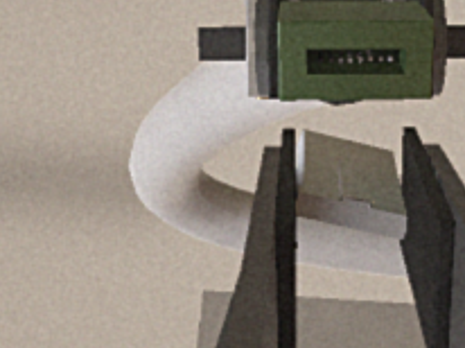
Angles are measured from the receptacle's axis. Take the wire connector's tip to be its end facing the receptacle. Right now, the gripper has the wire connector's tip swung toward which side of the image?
Right
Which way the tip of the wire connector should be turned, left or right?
It should be turned to the left.
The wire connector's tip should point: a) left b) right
a
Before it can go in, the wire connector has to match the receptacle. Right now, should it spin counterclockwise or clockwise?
counterclockwise
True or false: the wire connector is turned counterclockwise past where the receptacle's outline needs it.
False
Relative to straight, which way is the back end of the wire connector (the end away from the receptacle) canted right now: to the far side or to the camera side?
Far side
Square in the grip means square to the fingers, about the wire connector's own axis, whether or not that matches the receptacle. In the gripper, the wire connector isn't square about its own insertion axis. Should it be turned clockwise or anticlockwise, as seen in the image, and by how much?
anticlockwise, 16°
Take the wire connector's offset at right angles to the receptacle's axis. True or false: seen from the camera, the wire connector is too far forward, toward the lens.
False
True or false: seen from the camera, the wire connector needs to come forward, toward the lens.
True
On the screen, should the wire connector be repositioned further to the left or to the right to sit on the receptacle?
It should be repositioned further to the right.
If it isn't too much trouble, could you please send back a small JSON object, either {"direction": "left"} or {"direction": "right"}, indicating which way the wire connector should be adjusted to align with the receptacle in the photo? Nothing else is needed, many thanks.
{"direction": "right"}
